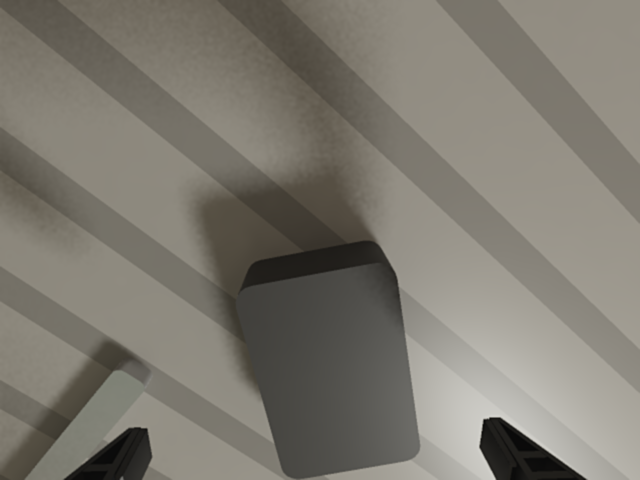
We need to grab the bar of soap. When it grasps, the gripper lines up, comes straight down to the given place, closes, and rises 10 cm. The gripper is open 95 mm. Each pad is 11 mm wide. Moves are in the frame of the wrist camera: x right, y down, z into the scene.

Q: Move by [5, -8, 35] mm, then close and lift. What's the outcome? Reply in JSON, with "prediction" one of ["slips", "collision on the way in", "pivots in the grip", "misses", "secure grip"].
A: {"prediction": "secure grip"}
